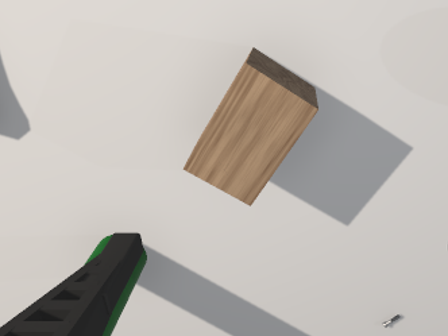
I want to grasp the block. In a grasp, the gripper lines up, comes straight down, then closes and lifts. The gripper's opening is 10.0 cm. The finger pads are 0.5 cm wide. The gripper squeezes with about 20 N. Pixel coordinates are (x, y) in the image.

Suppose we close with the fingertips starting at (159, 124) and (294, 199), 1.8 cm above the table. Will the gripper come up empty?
No.
